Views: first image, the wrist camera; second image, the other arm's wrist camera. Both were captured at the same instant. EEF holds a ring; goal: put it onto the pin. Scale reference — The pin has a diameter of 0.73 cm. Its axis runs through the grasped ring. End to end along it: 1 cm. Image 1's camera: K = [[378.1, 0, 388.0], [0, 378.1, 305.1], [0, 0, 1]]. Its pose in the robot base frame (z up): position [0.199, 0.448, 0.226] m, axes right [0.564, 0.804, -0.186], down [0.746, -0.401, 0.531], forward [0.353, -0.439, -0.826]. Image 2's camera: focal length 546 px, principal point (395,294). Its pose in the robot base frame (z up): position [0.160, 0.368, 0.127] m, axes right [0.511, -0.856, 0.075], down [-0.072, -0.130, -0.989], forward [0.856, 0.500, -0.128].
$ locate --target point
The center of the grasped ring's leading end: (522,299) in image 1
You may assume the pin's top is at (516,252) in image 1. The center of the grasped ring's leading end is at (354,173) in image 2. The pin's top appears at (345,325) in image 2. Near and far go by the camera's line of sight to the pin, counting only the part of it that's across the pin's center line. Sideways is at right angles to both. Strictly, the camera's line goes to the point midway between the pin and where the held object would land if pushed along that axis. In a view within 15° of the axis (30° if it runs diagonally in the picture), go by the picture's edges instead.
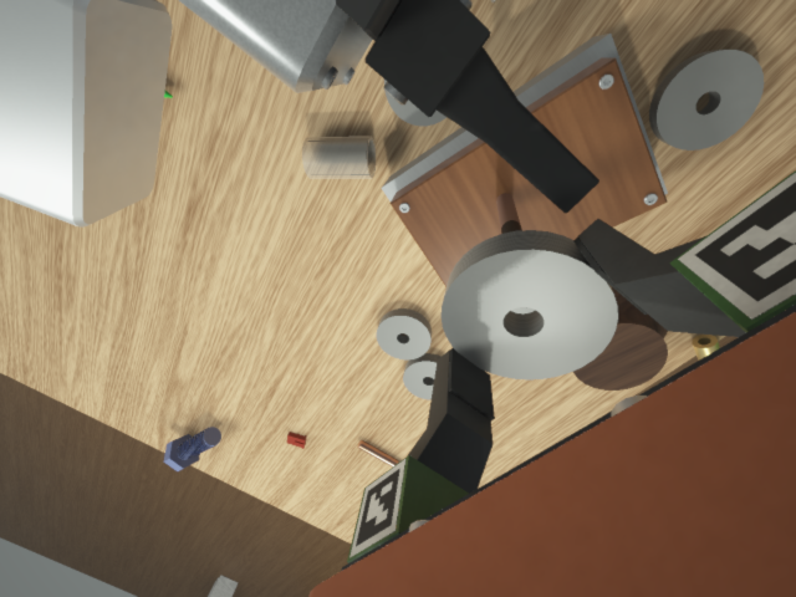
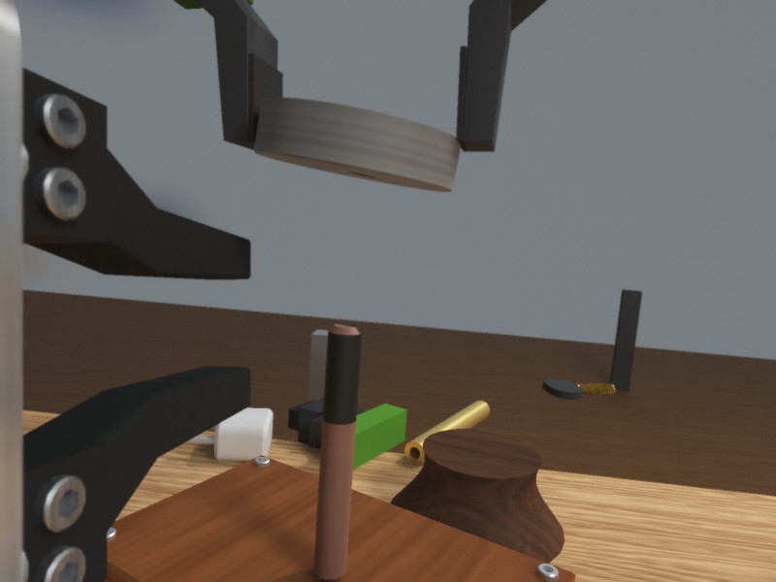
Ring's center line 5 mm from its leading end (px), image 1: (522,311)
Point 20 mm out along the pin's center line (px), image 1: (522,281)
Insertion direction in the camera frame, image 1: [0.19, -0.53, 0.83]
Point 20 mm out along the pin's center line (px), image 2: (351,231)
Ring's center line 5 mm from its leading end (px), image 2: (359,148)
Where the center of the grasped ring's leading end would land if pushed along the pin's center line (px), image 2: (344,326)
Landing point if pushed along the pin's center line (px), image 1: (512,250)
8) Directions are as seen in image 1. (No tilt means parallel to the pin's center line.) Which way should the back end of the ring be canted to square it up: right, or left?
It should be canted right.
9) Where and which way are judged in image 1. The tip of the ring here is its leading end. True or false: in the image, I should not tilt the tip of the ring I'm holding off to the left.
False
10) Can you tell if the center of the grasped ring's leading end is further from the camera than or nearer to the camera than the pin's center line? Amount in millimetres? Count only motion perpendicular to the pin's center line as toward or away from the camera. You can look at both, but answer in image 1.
Nearer, 1 mm
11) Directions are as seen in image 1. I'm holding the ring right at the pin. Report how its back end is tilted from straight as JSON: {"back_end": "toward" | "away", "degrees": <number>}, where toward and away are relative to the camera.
{"back_end": "away", "degrees": 4}
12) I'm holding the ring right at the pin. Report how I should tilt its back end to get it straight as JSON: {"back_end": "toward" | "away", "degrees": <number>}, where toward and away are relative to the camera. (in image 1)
{"back_end": "toward", "degrees": 4}
